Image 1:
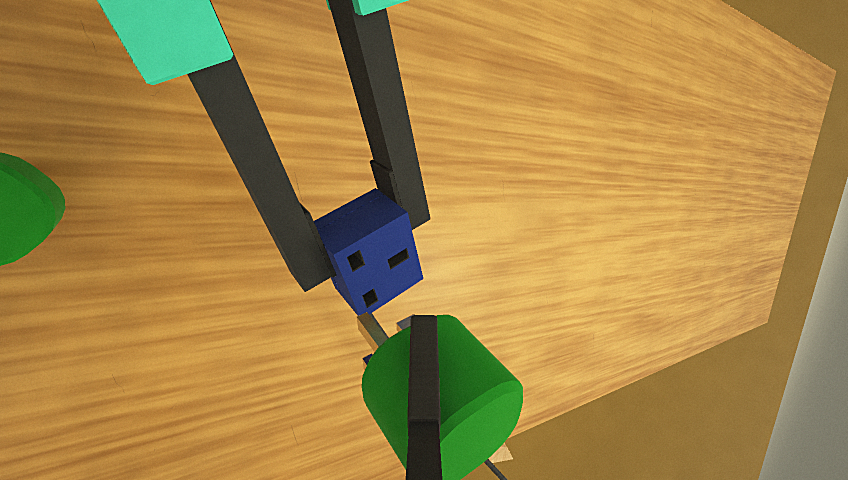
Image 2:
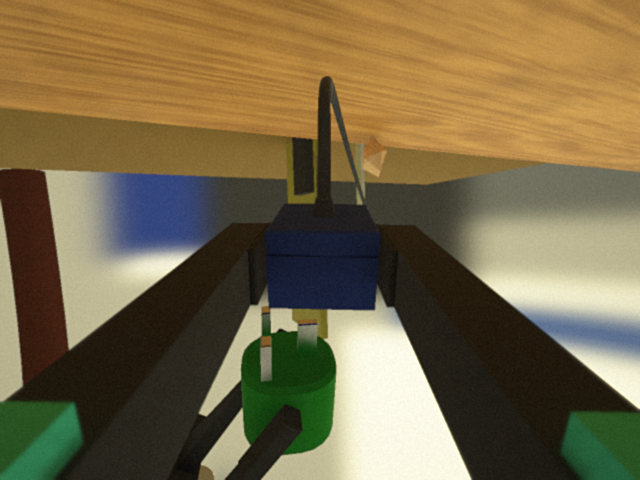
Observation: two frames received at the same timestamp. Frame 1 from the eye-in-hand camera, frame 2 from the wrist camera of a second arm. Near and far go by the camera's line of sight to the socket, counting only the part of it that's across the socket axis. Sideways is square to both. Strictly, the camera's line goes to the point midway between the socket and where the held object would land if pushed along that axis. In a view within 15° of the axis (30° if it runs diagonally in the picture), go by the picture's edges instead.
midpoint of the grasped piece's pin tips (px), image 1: [387, 329]
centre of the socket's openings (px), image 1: [383, 268]
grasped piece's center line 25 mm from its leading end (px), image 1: [425, 377]
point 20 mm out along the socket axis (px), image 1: [411, 295]
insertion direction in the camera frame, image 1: [-0.58, -0.46, 0.67]
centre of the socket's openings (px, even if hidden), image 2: [322, 282]
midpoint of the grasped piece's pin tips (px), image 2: [289, 322]
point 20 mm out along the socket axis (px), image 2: [322, 329]
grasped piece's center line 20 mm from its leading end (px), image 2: [288, 362]
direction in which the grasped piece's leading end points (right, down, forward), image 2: [0.04, -0.94, -0.33]
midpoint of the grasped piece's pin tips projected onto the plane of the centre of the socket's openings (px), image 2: [288, 274]
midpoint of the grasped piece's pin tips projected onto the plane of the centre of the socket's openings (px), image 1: [359, 297]
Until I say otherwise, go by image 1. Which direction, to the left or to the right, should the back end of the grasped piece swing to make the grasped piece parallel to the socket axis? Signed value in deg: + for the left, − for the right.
-2.1
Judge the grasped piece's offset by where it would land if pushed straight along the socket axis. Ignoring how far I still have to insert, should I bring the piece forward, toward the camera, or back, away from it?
I should bring it forward.
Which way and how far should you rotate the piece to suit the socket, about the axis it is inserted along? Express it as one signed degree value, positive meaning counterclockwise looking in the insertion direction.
+10.7°
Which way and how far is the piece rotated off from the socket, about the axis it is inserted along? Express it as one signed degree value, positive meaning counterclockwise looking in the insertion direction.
-10.7°
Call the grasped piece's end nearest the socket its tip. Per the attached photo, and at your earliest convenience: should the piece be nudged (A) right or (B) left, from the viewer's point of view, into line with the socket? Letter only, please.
A
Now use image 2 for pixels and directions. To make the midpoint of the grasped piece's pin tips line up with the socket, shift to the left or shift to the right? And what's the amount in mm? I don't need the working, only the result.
13.1 mm right
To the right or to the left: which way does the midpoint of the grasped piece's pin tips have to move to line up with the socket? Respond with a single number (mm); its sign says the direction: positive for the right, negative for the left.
13.1
